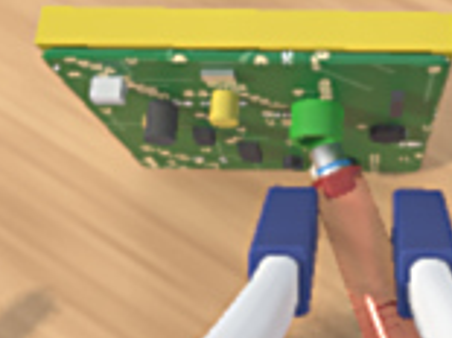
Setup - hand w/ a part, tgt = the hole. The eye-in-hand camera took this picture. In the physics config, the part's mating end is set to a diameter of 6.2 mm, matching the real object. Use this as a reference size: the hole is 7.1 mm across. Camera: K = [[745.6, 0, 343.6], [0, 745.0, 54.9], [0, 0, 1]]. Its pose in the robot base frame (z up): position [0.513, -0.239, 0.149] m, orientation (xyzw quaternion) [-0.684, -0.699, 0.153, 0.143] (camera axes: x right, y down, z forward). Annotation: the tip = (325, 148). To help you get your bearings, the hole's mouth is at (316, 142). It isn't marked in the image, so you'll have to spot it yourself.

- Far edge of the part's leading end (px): (324, 153)
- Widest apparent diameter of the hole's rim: 37 px
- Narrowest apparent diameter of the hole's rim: 11 px
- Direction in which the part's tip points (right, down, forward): [-0.35, -0.86, 0.37]
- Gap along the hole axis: 1.6 mm
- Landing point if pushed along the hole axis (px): (325, 140)
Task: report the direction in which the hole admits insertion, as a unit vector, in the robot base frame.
[-1.00, 0.00, 0.00]
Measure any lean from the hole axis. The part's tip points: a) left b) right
a
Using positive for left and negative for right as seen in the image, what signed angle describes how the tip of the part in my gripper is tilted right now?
22°
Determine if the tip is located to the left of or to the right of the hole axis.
Right
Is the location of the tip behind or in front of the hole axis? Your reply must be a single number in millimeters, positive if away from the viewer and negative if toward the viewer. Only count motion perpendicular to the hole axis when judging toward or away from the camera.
-1.3
